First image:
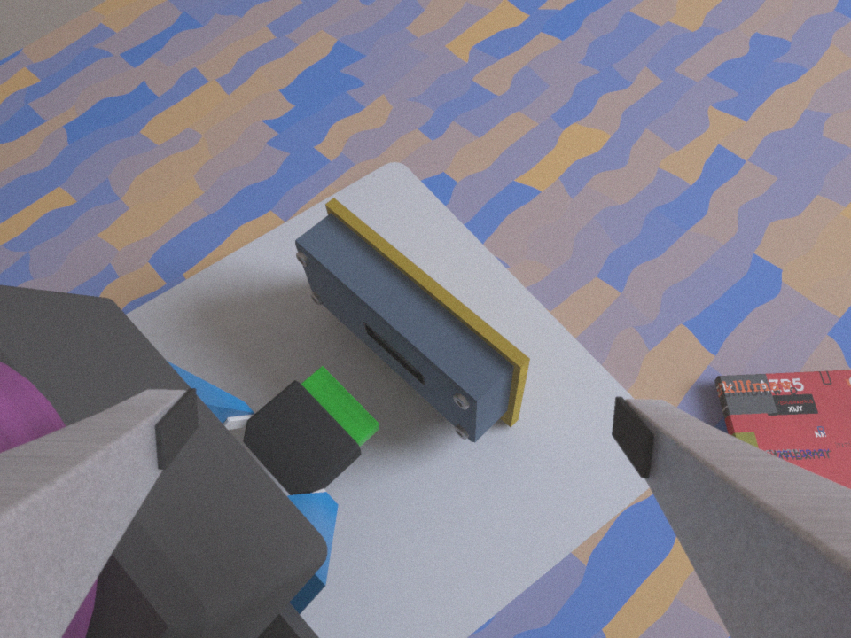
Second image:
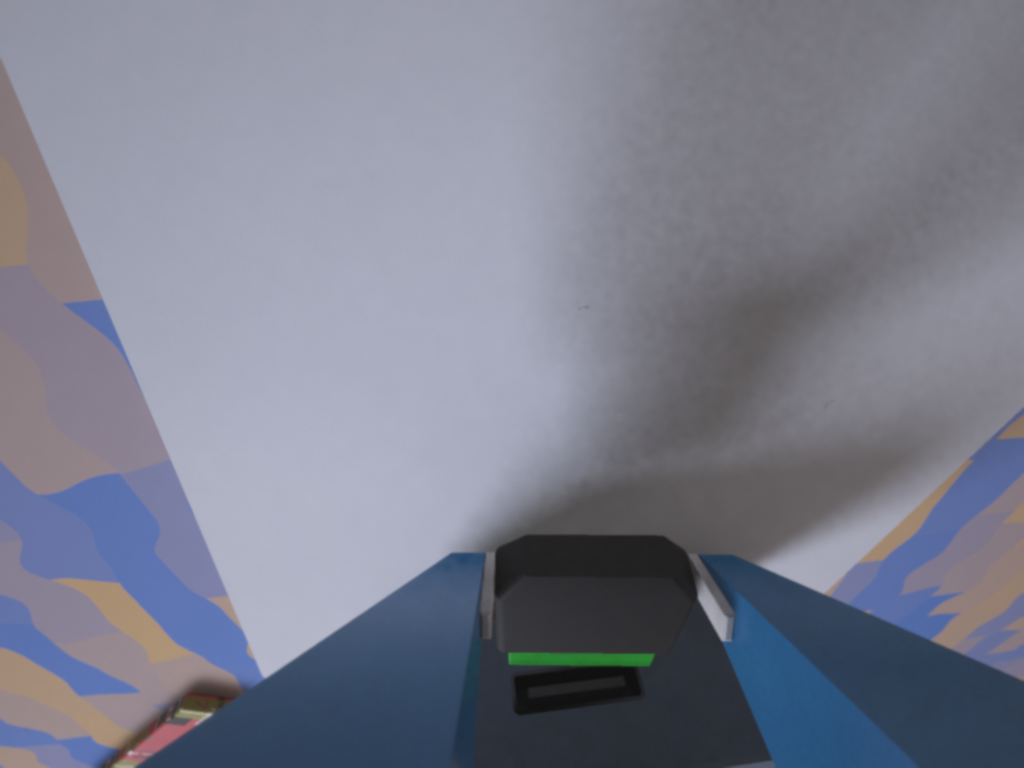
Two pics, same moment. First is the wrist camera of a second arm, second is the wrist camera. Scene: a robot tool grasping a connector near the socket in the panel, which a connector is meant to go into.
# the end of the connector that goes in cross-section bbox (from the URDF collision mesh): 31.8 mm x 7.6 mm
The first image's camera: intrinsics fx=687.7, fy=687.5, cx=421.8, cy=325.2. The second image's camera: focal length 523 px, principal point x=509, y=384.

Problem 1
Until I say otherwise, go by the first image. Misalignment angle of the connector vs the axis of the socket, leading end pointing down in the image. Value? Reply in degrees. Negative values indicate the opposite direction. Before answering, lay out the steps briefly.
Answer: Leading end at x=350, y=397
30 mm back along its center line: x=289, y=451
If it were straight, that would be at x=289, y=451
The difference has a component of 0.0 px down in the image
At about 2.73 px/mm, that's 0.0 / 2.73 = 0.0 mm
Its tail end leans asin(0.0 / 30) = 0° that way
So: 0
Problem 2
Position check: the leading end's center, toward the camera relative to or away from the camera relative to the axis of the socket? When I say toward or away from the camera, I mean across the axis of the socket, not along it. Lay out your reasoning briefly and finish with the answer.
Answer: The first image: leading end at x=350, y=397, socket at x=393, y=353
The second image: leading end at x=578, y=648, socket at x=577, y=685
Let g be the gap along the axis, d the offset away from the first image's camera, and s the offset downward in the first image
s ≈ 1.7 mm
In the first image it looks 23.2 mm out along the axis: 0.97 g + 0.26 d = 23.2
In the second image it looks 7.4 mm out along the axis: 0.33 g + 0.94 d - 0.04 s = 7.4
Solving: g = 24.1 mm, d = -0.5 mm
So: toward
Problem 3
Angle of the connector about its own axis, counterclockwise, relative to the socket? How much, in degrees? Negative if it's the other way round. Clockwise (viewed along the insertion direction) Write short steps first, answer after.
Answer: Across its leading end, its midline runs from x=323, y=368 to x=379, y=426
Matched to the socket, that would run from x=323, y=370 to x=379, y=424
So it's rolled about 7° clockwise
So: -7
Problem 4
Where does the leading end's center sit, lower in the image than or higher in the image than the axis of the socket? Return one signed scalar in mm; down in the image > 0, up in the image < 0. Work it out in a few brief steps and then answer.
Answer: Leading end at x=350, y=397, socket at x=393, y=353
Gap along the axis ≈ 24.2 mm
Pushed straight in, it lands at x=396, y=356
Its miss has a component of 4.2 px down in the image
Scale that way ≈ 2.55 px/mm
Offset = 4.2 / 2.55 = 1.6 mm
So: 1.6
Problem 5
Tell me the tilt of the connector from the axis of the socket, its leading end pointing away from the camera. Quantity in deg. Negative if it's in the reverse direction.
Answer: 0
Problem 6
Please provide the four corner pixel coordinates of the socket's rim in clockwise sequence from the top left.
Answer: x=364, y=323, x=422, y=375, x=423, y=384, x=367, y=333
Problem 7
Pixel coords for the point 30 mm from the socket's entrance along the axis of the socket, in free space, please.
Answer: x=336, y=404
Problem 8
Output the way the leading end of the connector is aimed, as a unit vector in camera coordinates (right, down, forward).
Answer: [0.71, -0.63, 0.31]
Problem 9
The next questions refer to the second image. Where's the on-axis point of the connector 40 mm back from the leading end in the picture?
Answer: x=596, y=555
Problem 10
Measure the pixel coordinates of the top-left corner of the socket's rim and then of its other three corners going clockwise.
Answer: x=513, y=676, x=633, y=661, x=642, y=695, x=517, y=711
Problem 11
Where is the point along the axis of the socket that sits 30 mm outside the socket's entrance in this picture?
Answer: x=588, y=636
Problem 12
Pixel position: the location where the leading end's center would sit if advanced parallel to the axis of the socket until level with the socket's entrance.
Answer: x=570, y=686
